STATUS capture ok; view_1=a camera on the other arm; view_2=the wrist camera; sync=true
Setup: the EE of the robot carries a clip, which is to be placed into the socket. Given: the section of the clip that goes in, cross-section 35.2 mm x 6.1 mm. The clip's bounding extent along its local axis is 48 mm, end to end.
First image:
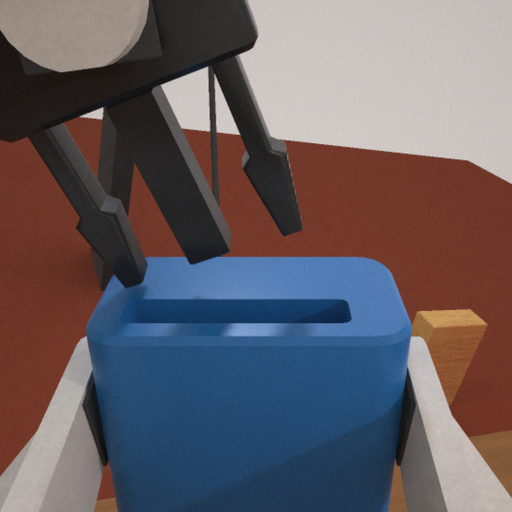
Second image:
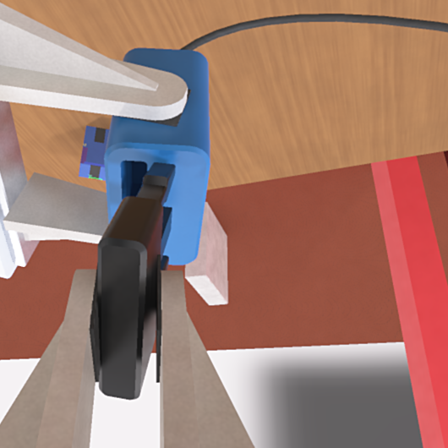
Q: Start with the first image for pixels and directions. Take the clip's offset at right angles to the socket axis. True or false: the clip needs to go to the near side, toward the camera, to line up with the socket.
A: True
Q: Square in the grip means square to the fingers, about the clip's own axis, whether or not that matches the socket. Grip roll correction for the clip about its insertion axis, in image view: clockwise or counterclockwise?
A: counterclockwise
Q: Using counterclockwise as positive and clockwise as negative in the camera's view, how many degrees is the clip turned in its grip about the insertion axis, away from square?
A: -1.8°
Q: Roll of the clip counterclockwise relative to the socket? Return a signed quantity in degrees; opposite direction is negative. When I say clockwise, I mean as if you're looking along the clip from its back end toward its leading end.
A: 0.9
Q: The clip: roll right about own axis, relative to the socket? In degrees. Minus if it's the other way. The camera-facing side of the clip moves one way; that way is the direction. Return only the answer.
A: 0.9
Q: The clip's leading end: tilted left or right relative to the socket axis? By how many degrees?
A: 20.7 degrees right
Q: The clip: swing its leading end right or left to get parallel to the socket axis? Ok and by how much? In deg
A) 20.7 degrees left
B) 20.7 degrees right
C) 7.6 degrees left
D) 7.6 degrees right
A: A
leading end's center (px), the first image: [212, 250]
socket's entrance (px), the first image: [236, 310]
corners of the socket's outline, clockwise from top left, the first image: [128, 299], [347, 299], [352, 323], [117, 323]
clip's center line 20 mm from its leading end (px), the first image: [158, 145]
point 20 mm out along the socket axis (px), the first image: [232, 192]
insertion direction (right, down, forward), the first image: [0.00, 0.90, 0.44]
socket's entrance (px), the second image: [134, 207]
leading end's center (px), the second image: [161, 216]
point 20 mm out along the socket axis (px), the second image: [127, 262]
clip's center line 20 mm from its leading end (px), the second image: [147, 253]
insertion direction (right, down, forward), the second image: [0.06, -0.74, 0.67]
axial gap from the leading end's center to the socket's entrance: 6.9 mm
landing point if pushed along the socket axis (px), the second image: [162, 198]
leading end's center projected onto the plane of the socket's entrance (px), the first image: [214, 286]
